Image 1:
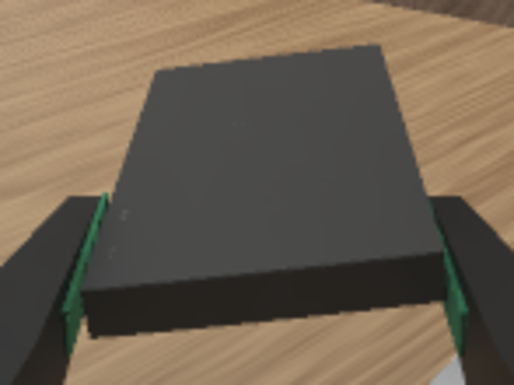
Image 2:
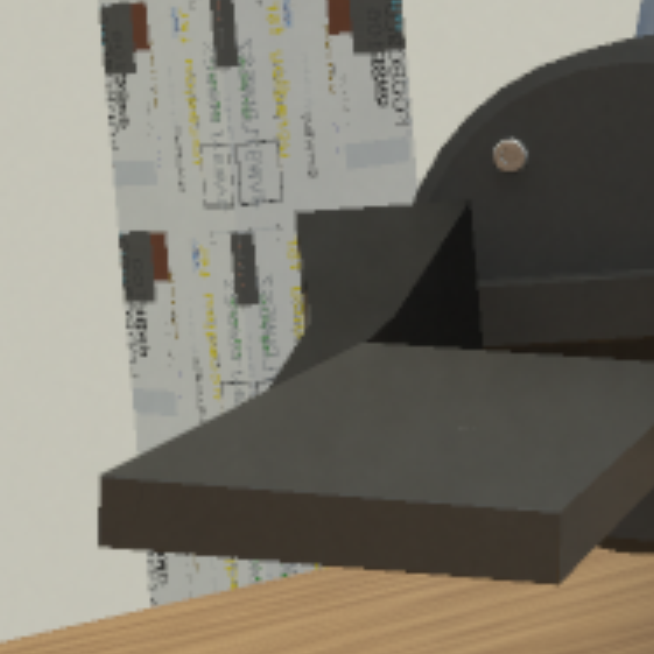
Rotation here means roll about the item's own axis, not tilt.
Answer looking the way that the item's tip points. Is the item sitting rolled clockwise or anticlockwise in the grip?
Anticlockwise
